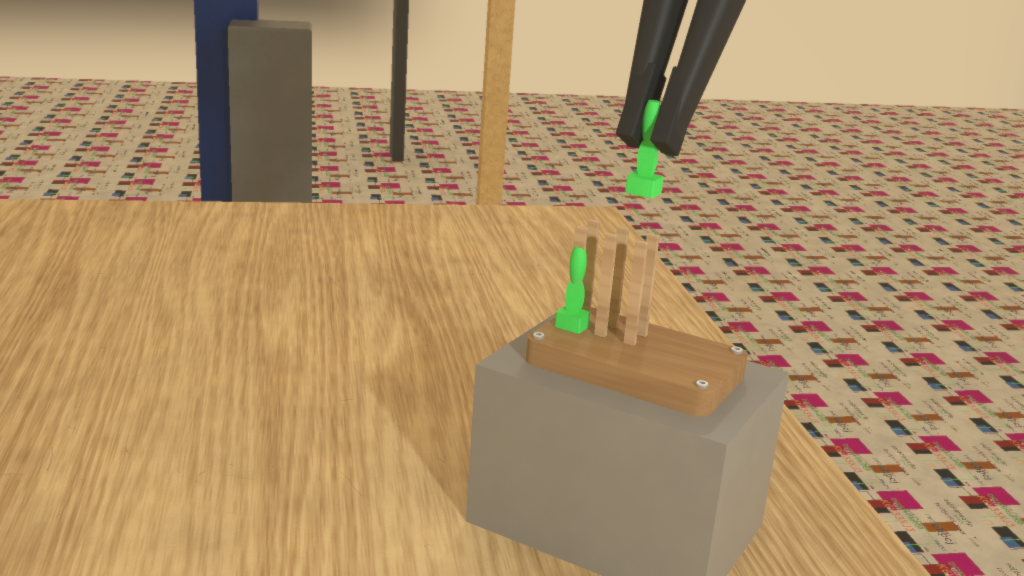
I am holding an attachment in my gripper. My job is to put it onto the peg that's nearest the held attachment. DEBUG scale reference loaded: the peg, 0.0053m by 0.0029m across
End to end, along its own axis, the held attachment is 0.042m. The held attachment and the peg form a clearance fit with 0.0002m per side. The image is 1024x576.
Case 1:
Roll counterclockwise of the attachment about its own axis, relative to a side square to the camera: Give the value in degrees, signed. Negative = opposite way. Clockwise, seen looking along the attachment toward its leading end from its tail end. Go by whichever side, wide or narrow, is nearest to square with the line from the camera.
-22
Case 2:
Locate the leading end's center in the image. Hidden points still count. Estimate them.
(643, 193)
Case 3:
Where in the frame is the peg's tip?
(641, 241)
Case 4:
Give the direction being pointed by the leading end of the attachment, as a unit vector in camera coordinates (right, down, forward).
[-0.07, 0.93, 0.37]
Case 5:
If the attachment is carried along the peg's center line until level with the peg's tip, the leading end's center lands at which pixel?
(637, 240)
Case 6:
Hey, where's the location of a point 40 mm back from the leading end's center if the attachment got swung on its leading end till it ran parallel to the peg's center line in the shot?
(653, 106)
